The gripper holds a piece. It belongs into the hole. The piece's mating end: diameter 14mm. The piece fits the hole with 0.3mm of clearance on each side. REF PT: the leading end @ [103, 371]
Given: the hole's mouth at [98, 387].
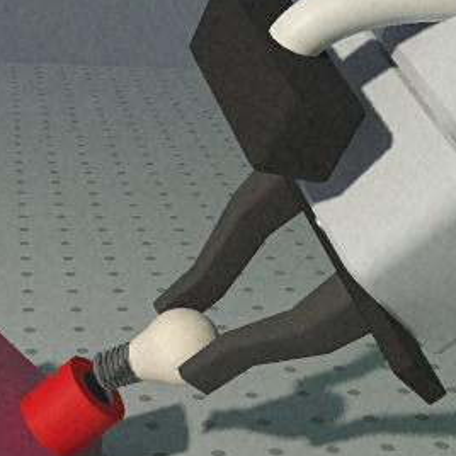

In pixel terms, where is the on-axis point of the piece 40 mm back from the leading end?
[210, 338]
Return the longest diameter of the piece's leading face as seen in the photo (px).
40 px
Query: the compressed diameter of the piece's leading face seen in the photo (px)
18 px
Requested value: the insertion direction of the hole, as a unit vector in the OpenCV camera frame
[-0.76, 0.57, 0.31]
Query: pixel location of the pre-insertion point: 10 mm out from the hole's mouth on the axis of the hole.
[119, 370]
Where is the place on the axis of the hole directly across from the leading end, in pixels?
[115, 373]
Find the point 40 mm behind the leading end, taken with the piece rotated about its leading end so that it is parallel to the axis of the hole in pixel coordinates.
[193, 299]
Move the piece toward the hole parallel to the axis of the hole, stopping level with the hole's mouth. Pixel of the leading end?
[86, 385]
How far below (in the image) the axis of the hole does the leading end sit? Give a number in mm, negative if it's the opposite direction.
-3.1
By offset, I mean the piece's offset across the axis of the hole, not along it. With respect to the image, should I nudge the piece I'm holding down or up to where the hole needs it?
down
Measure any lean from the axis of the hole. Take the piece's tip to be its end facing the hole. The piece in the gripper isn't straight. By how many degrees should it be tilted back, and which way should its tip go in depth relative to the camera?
7°, tip toward the camera
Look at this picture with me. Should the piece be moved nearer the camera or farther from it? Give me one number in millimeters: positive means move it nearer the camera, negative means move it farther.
-7.0 mm
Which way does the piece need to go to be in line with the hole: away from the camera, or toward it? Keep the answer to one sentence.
It needs to go away from the camera.
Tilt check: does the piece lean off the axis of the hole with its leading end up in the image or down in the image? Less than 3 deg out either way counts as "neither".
Up
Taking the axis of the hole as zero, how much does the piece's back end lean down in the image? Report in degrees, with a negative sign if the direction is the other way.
19
